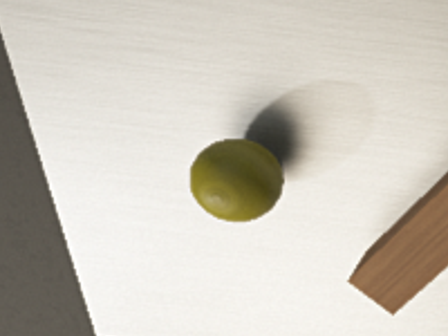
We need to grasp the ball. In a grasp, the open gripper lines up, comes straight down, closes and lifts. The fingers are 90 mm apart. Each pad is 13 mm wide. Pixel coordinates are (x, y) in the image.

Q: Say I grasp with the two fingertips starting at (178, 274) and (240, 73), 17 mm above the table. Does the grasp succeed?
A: Yes
